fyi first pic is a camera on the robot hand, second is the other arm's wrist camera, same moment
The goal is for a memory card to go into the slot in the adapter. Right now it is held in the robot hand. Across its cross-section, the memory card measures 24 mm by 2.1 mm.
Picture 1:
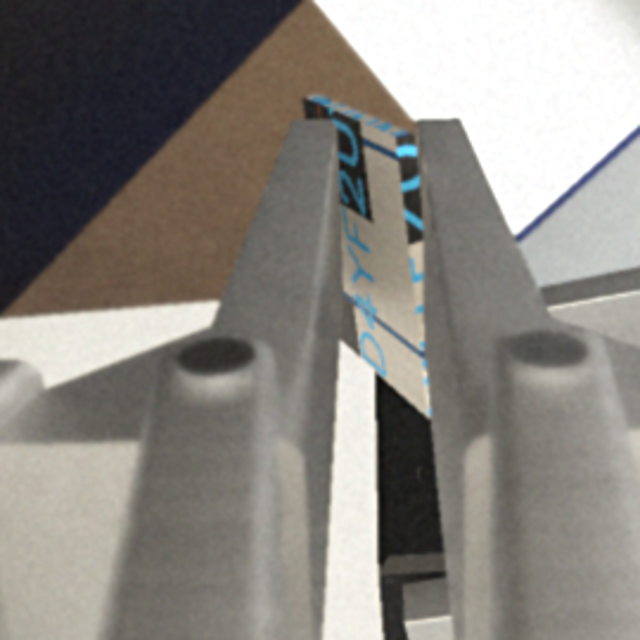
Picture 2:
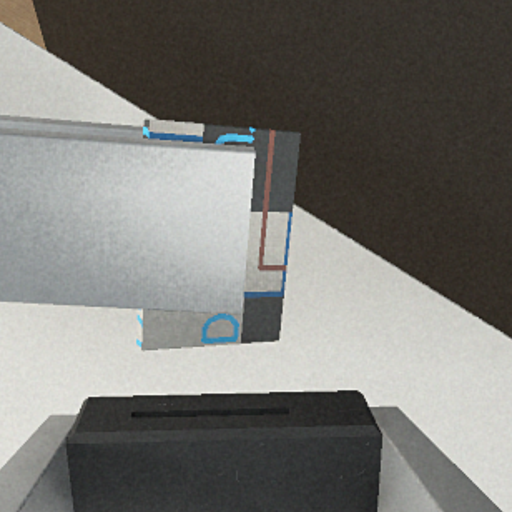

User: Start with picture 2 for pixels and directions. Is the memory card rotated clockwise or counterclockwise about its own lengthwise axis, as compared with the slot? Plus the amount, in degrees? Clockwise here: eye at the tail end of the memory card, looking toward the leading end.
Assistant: 27° counterclockwise
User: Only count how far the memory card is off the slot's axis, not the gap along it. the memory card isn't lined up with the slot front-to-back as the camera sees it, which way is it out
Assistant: back, away from the camera
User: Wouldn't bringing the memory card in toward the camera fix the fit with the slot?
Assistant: Yes
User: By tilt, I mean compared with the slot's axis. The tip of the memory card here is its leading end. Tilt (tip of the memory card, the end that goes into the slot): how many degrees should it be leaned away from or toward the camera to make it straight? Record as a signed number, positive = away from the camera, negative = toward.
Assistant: 3°
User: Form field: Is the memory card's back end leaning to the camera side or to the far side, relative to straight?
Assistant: The back end leans 3° to the far side.
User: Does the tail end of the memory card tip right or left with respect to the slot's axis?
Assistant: Right
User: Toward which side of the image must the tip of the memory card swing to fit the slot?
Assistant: Right
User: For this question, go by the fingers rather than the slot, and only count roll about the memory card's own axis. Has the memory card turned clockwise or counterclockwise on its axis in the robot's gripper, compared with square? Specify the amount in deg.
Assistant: 27° counterclockwise
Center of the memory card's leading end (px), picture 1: (386, 372)
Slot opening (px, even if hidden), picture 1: (446, 430)
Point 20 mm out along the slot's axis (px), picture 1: (440, 286)
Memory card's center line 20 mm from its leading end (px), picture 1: (366, 215)
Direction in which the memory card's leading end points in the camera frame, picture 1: [0.12, 0.95, 0.28]
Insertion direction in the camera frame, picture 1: [0.06, 0.93, 0.37]
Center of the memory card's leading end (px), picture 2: (210, 344)
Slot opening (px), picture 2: (210, 412)
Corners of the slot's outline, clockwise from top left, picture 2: (132, 411), (289, 407), (290, 414), (130, 418)
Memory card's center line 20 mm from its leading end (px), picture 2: (219, 213)
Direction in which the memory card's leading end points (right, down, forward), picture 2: [-0.08, 0.93, 0.35]
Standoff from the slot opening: 9 mm
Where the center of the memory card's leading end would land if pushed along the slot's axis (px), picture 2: (212, 395)
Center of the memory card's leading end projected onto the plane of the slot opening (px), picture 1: (390, 432)
